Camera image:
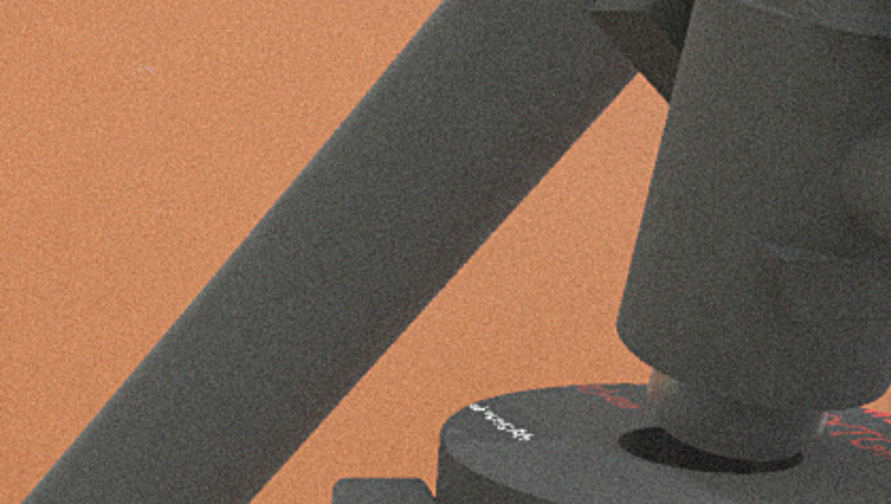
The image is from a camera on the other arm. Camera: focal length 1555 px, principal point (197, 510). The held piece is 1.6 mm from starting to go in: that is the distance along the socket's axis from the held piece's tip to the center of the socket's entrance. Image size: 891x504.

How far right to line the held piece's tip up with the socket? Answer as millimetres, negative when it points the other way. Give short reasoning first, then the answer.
Tip at (728, 424), socket at (708, 448)
Gap along the axis ≈ 1.6 mm
Pushed straight in, it lands at (725, 443)
Its miss has a component of 16.3 px right
Scale that way ≈ 12.87 px/mm
Offset = 16.3 / 12.87 = 1.3 mm
=> -1.3
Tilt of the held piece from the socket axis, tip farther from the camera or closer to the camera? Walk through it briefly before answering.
If it were straight, the held piece would be seen about 76° from end-on
It's seen about 66° from end-on
Its tail end leans 76 - 66 = 10° closer to the camera, so its tip points farther from the camera
=> farther
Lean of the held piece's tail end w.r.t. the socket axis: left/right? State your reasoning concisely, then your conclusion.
Tip at (728, 424)
30 mm back along its center line: (837, 57)
If it were straight, that would be at (775, 42)
The difference has a component of 62.1 px right
At about 14.39 px/mm, that's 62.1 / 14.39 = 4.3 mm
Its tail end leans asin(4.3 / 30) = 8° that way, so its tip points left
=> right
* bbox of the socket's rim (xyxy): [617, 425, 803, 473]
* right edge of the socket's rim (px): (803, 457)
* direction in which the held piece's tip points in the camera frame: [-0.09, 0.85, 0.52]
